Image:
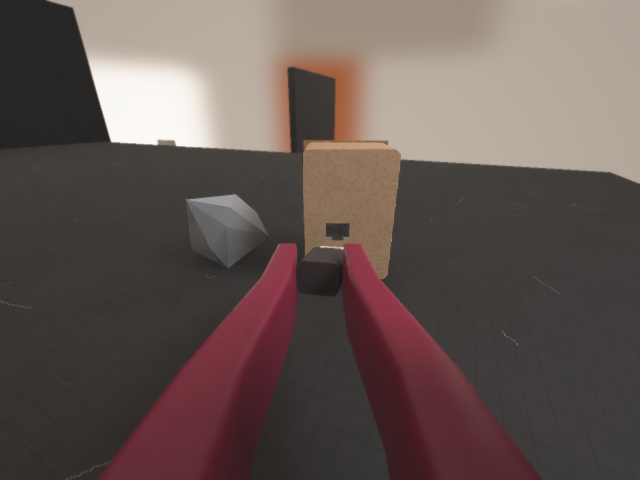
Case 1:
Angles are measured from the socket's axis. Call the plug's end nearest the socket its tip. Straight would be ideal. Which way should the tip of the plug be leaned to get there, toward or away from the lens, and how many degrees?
Toward the lens, 15°
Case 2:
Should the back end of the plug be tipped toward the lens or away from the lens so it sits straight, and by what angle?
Away from the lens, 15°
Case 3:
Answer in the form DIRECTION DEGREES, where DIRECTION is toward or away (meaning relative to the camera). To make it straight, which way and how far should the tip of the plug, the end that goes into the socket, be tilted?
toward 15
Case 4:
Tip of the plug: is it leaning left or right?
Right.
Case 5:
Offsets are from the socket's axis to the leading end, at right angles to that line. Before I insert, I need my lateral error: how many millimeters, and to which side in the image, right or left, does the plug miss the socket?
4 mm, left
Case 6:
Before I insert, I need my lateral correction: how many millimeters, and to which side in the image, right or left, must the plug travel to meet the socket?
4 mm, right
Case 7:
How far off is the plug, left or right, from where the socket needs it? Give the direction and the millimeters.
4 mm left
